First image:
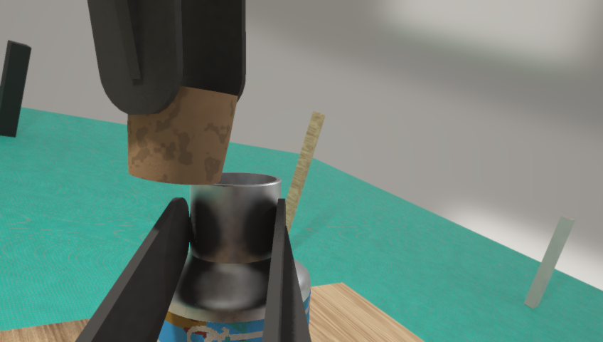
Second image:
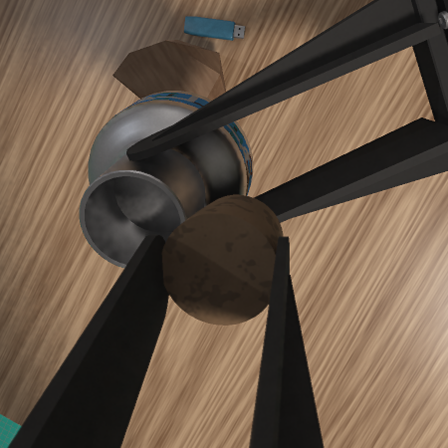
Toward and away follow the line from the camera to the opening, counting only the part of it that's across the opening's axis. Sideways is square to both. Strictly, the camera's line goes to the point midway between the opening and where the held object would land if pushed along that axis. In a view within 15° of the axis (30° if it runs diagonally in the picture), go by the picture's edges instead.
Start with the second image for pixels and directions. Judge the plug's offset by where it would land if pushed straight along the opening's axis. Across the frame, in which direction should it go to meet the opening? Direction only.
left

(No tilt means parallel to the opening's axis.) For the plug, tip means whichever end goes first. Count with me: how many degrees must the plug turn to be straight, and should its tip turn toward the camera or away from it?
3.4 degrees, toward the camera.

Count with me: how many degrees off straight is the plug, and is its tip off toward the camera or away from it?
3.4 degrees, away from the camera.

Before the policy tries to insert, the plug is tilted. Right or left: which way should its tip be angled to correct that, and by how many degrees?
Left, 4.9 degrees

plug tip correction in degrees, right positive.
-4.9
